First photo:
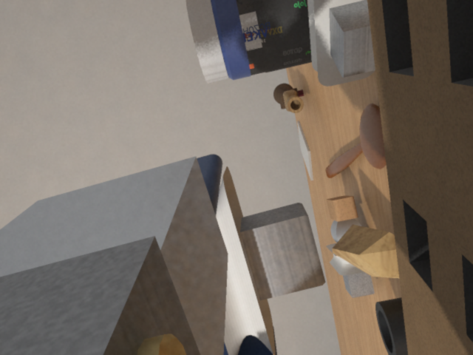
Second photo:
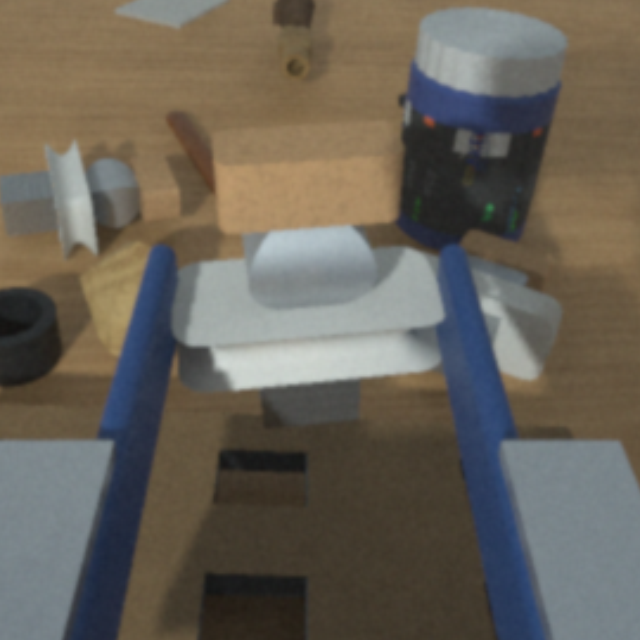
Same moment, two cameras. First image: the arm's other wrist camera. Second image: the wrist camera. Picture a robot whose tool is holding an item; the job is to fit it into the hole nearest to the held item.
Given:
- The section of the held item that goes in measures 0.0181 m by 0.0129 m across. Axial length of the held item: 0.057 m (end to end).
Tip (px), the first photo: [313, 241]
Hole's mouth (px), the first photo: [417, 244]
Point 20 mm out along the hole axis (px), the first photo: [341, 258]
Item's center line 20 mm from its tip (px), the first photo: [237, 260]
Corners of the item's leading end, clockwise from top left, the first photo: [302, 203], [308, 216], [325, 282], [317, 262]
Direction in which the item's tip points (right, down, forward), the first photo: [0.96, -0.26, -0.09]
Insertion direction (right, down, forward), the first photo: [0.98, -0.21, -0.07]
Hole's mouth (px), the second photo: [262, 477]
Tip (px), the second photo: [307, 401]
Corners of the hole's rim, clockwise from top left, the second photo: [219, 448], [307, 452], [307, 507], [212, 503]
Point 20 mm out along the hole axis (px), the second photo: [264, 412]
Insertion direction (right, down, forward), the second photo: [-0.06, 0.82, 0.57]
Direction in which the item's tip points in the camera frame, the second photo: [0.00, 0.82, 0.57]
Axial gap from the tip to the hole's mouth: 26.7 mm
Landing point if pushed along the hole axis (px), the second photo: [299, 488]
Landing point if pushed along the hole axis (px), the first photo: [419, 220]
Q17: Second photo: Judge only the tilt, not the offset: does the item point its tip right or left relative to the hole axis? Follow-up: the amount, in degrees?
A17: Right, 3.4°
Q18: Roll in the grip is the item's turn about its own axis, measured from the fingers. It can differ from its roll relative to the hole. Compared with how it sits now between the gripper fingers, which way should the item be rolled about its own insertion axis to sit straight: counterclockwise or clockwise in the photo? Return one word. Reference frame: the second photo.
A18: clockwise
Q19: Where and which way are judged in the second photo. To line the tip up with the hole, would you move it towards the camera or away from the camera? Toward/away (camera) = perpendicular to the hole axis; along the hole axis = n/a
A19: Away
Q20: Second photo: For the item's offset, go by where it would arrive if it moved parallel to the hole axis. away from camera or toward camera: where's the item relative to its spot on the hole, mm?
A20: toward camera, 2.6 mm
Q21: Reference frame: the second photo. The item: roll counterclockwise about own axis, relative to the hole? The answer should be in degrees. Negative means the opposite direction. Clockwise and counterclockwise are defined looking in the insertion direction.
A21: 7.8
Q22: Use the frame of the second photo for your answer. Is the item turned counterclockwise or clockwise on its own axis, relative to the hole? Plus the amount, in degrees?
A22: Counterclockwise, 7.8°
